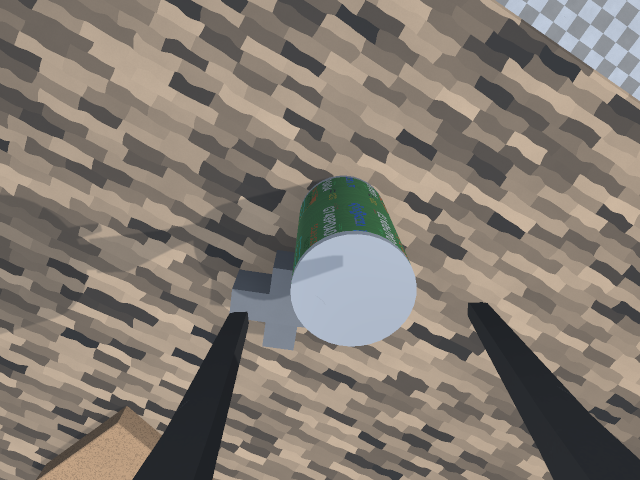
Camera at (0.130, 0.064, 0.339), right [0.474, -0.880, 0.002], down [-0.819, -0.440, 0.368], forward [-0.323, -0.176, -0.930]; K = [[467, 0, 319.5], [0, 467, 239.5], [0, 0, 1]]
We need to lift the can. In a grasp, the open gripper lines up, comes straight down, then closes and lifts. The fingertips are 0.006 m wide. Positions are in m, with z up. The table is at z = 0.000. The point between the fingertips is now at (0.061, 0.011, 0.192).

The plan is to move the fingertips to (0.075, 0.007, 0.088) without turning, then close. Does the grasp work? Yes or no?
No

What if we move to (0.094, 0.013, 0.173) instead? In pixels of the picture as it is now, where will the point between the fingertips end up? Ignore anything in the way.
(395, 215)

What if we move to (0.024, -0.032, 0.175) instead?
(397, 397)

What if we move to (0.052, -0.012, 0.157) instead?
(386, 308)

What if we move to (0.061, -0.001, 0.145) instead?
(371, 270)

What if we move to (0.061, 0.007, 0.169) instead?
(361, 287)

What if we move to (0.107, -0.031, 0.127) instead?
(472, 202)

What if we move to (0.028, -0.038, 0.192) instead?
(422, 425)

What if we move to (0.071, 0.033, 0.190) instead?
(316, 261)
